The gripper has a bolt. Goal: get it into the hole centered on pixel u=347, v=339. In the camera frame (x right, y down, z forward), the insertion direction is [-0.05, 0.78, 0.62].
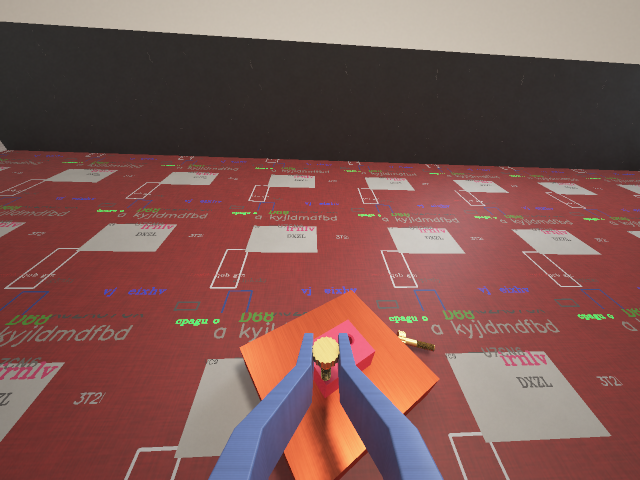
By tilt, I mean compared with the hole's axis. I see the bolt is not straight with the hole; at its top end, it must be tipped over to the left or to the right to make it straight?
It must be tipped to the right.
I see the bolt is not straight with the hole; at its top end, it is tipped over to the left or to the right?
It is tipped to the left.
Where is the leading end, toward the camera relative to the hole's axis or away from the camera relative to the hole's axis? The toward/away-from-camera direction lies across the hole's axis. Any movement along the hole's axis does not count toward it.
Toward
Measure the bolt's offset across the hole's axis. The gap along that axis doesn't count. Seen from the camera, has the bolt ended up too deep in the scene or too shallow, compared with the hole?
Too shallow
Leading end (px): (325, 376)
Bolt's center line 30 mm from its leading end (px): (325, 350)
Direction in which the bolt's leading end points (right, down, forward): [0.00, 0.78, 0.63]
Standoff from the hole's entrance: 0.3 mm
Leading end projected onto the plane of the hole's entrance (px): (325, 376)
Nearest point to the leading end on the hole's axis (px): (347, 339)
